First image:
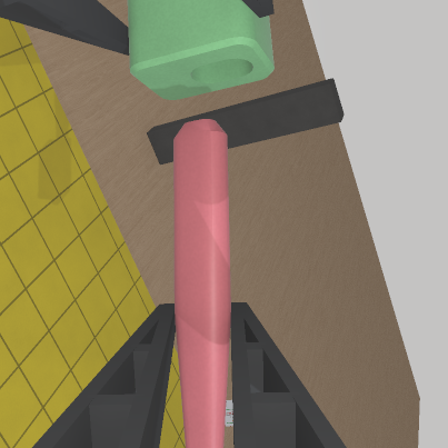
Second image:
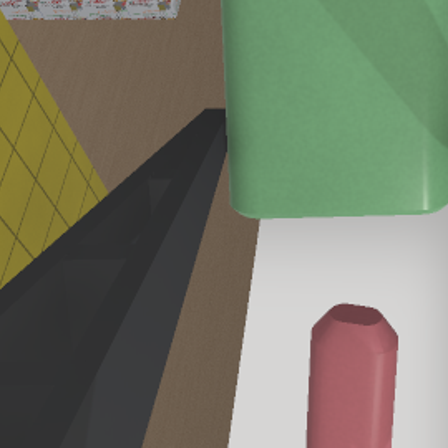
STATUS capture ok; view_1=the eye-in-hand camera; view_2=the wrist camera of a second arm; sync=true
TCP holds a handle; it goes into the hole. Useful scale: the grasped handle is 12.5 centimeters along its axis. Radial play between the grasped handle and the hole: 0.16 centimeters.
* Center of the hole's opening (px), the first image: (221, 71)
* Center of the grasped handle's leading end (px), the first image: (199, 123)
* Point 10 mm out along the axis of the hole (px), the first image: (224, 103)
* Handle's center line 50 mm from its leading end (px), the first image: (202, 315)
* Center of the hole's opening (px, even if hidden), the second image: (372, 185)
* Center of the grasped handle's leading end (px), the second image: (355, 314)
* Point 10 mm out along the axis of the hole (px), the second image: (374, 237)
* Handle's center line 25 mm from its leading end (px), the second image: (348, 441)
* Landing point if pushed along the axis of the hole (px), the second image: (353, 210)
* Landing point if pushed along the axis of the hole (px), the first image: (195, 59)

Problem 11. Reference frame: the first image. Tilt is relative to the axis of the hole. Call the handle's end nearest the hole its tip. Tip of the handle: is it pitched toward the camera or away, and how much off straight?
Toward, 4°

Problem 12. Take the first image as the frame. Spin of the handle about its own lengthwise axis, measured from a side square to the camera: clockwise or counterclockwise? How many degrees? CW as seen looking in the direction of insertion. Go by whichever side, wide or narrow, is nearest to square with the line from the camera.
Counterclockwise, 34 degrees

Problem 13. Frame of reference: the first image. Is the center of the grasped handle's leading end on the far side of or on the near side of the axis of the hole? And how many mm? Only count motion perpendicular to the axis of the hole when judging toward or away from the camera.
Near side, 8.6 mm

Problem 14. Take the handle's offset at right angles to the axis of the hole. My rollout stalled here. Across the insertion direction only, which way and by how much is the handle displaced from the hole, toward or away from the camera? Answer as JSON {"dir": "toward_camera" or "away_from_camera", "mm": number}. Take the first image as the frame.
{"dir": "toward_camera", "mm": 8.6}

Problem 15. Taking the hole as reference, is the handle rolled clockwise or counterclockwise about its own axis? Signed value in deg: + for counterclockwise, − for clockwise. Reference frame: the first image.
11

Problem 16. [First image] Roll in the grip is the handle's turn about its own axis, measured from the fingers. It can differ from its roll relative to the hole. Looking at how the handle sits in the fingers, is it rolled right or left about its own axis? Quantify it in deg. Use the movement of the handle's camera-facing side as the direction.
Left, 31 degrees

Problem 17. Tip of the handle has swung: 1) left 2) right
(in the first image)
2

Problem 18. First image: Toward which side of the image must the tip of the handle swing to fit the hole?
Left

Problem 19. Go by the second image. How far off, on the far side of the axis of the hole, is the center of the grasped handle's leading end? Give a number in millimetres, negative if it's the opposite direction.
-10.6
